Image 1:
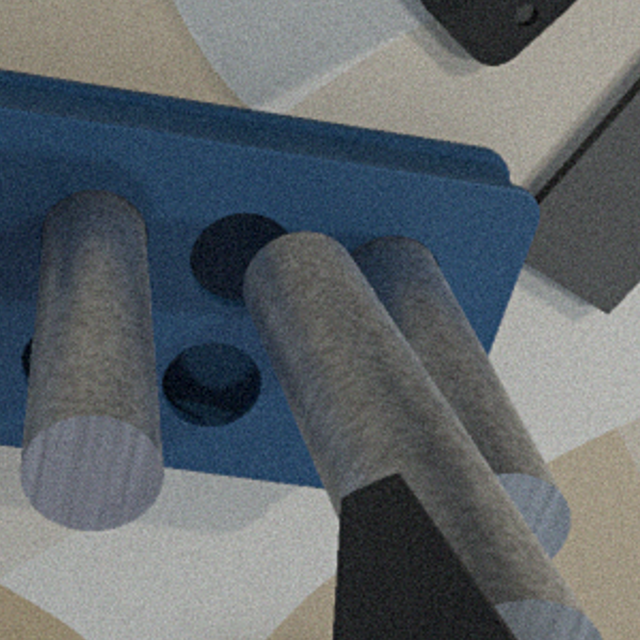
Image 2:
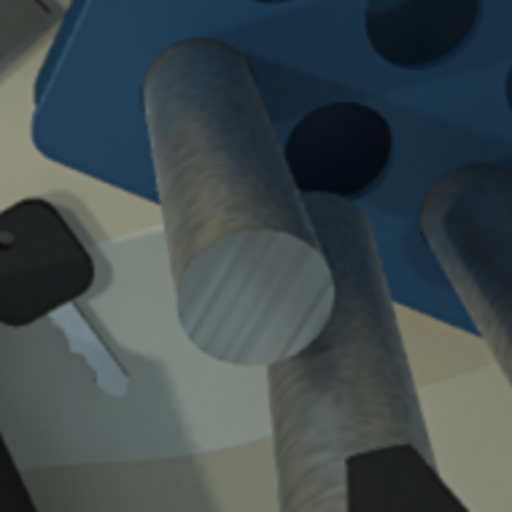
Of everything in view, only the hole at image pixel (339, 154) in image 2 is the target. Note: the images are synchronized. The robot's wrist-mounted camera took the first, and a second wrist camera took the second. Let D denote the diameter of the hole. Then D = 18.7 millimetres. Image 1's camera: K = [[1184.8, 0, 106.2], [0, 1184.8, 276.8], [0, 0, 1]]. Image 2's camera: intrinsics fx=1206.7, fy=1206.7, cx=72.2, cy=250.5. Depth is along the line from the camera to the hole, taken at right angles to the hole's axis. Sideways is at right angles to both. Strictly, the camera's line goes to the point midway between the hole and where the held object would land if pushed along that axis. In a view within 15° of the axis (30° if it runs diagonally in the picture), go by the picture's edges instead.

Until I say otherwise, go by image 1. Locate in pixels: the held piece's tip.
(299, 284)
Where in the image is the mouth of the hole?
(242, 260)
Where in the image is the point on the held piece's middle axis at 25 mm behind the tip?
(341, 362)
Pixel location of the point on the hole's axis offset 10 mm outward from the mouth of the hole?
(249, 287)
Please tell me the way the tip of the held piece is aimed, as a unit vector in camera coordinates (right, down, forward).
[-0.09, -0.43, 0.90]
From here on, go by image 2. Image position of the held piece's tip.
(313, 244)
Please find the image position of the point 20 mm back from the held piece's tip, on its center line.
(326, 313)
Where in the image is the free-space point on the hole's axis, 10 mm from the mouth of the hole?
(351, 179)
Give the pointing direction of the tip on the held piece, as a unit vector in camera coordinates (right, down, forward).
[0.09, -0.49, 0.87]
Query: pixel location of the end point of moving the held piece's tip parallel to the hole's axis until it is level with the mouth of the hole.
(290, 183)
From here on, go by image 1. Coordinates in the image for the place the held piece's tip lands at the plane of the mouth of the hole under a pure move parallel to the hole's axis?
(280, 223)
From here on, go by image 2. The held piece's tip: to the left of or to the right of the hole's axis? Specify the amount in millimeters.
9 mm left
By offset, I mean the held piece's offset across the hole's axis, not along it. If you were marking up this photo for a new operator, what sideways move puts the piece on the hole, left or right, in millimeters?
Right, 9 mm
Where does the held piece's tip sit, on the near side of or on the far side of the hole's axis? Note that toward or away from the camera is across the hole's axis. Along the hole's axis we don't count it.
Far side
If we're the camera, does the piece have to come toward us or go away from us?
toward us
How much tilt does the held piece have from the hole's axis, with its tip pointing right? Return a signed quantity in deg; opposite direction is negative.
5
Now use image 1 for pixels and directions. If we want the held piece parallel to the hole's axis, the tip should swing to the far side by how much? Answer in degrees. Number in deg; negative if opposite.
-1
